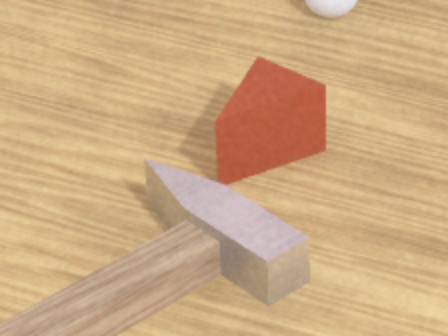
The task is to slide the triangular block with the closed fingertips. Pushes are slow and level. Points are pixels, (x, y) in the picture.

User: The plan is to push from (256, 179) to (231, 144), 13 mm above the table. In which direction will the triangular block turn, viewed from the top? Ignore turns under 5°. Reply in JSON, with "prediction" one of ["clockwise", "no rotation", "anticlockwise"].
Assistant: {"prediction": "clockwise"}

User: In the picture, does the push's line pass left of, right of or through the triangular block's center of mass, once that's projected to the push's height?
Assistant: Left of it

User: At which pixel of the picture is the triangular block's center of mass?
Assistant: (267, 120)

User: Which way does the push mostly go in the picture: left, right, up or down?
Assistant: up
